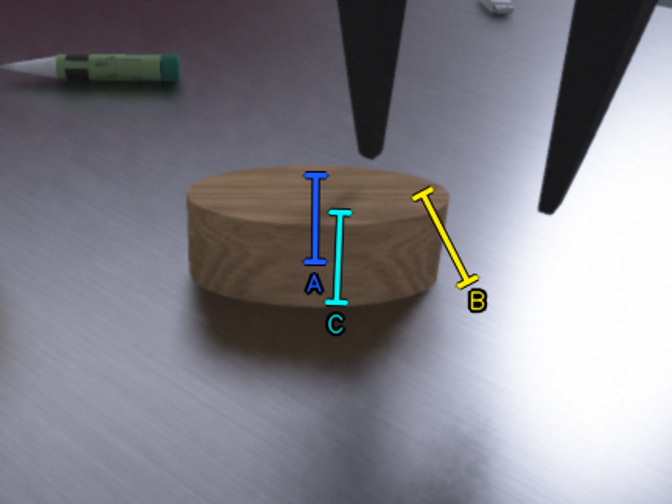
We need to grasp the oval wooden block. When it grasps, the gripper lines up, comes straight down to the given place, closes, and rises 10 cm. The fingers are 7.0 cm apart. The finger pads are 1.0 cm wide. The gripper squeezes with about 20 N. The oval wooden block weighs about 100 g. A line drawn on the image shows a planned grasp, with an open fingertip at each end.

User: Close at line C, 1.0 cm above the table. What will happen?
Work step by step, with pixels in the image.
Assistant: Open fingertips: (336, 302) and (340, 212)
Way in: clear.
The fingers overlap it by 2.9 cm from their tips.
Width at the pads: 5.0 cm
Once gripped, the pads press on it head-on.
Weight: about 100 g
Center of mass: (315, 234), 1.0 cm horizontally from the middle of where it's gripped
The pads can hold that.
Answer: It's held firmly, and lifts cleanly.
